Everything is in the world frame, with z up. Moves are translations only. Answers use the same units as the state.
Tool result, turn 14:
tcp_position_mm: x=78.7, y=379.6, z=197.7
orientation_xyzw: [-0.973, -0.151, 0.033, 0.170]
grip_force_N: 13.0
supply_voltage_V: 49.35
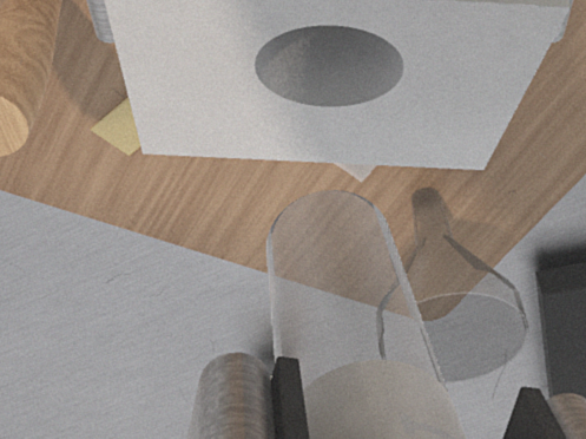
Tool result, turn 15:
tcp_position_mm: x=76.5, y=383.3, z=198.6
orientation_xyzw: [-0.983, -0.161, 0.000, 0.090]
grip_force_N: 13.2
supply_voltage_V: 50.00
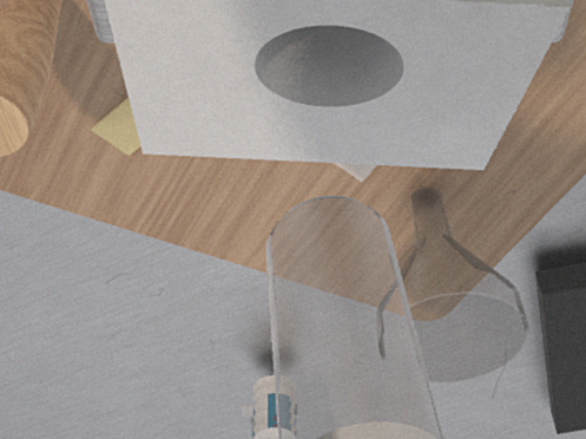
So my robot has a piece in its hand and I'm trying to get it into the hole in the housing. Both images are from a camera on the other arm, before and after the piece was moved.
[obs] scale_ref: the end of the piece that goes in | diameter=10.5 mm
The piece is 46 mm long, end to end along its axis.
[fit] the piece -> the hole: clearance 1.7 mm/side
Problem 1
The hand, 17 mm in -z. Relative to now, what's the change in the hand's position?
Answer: x=0.0, y=0.0, z=-17.0

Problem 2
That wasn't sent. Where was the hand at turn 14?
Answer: x=78.7, y=379.6, z=197.7
